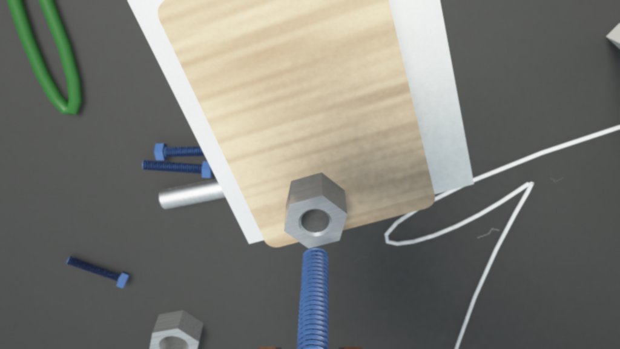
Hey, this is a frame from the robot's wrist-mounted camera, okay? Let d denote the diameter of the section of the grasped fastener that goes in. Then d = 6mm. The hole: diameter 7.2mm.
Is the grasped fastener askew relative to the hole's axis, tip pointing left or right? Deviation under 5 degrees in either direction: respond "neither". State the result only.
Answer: neither
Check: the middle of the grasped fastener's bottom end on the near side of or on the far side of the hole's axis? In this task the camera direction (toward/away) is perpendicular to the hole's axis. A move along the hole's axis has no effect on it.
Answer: Near side
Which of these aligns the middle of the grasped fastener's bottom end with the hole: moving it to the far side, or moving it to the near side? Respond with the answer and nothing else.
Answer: Far side
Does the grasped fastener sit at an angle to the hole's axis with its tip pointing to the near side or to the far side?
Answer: Near side
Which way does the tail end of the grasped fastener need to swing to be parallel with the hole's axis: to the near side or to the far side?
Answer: Near side
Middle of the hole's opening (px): (315, 222)
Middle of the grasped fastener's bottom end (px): (315, 256)
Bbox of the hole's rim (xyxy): [301, 211, 329, 234]
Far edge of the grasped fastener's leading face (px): (315, 265)
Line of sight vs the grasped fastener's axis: 45 degrees
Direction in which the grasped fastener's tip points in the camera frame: [0.03, -0.58, 0.81]
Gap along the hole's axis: 14 mm
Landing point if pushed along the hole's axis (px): (315, 220)
